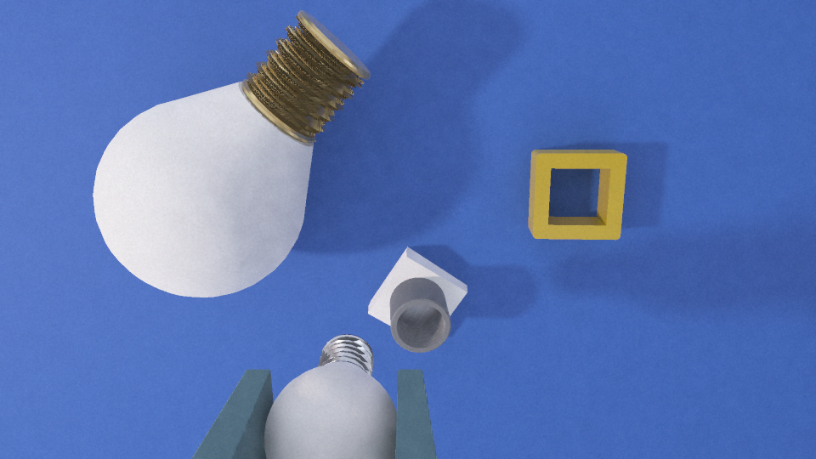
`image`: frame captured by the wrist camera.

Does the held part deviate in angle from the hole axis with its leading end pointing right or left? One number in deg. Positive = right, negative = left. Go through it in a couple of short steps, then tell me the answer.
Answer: Leading end at [348, 355]
30 mm back along its center line: [333, 430]
If it were straight, that would be at [340, 431]
The difference has a component of 6.5 px left
At about 4.72 px/mm, that's 6.5 / 4.72 = 1.4 mm
Its tail end leans asin(1.4 / 30) = 3° that way, so its leading end points right
Answer: 3

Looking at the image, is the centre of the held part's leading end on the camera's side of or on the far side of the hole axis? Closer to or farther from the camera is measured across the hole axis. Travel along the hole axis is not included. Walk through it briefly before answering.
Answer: Leading end at [348, 355], hole at [421, 326]
Gap along the axis ≈ 24.2 mm
Pushed straight in, it lands at [352, 313]
Its miss has a component of 15.6 px towards the camera
Scale that way ≈ 2.9 px/mm
Offset = 15.6 / 2.9 = 5.4 mm
Answer: Camera's side

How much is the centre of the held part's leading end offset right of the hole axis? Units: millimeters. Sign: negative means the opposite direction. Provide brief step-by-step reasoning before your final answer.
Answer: Leading end at [348, 355], hole at [421, 326]
Gap along the axis ≈ 24.2 mm
Pushed straight in, it lands at [352, 313]
Its miss has a component of 68.2 px left
Scale that way ≈ 3.25 px/mm
Offset = 68.2 / 3.25 = 21.0 mm
Answer: -21.0
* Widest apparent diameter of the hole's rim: 49 px
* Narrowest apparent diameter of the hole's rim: 43 px
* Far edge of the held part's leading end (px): [349, 377]
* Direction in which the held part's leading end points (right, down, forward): [0.00, -0.31, 0.95]
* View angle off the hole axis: 29°
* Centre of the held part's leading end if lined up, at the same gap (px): [427, 370]
